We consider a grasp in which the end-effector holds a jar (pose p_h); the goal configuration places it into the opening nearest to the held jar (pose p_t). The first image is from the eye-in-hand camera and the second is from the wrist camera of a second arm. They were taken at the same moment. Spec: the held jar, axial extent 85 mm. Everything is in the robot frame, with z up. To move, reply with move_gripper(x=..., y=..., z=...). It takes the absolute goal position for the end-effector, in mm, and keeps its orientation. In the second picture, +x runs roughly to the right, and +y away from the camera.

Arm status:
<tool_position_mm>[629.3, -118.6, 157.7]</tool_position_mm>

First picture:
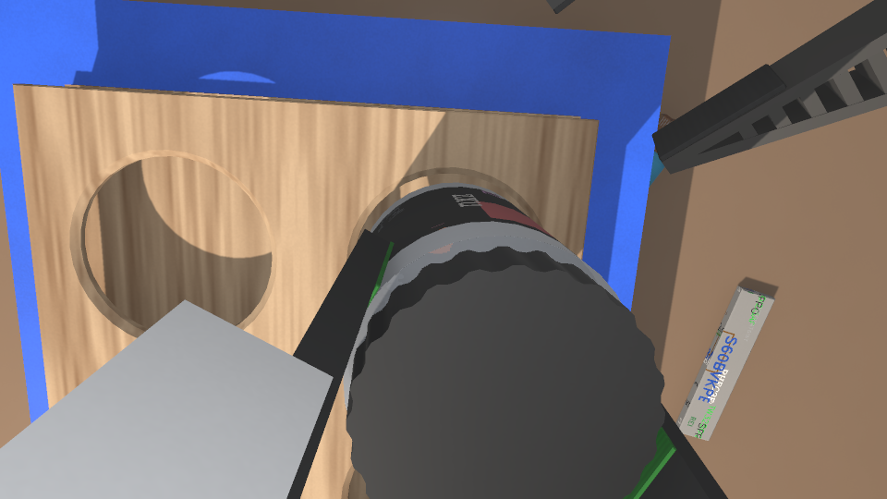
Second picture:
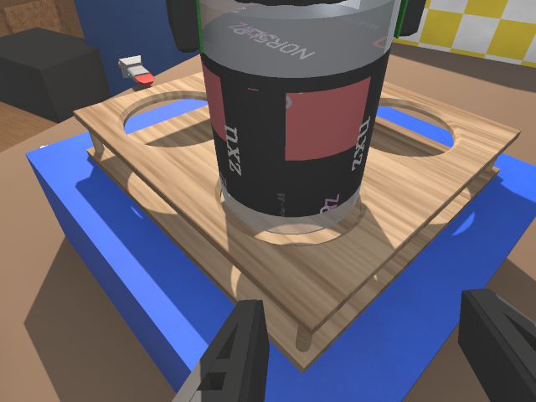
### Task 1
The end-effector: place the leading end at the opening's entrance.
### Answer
move_gripper(x=629.9, y=-118.2, z=155.2)
